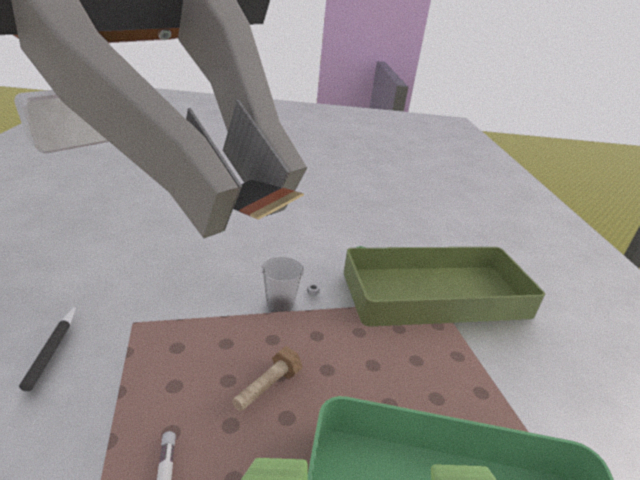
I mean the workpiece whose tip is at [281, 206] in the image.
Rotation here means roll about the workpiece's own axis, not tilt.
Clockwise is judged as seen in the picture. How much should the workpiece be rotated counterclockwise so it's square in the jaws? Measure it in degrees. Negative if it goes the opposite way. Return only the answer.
-10
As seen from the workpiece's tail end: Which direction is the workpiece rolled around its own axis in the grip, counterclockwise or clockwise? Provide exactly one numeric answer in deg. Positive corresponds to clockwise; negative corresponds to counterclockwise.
+10
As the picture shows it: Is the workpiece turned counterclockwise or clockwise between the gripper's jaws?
counterclockwise
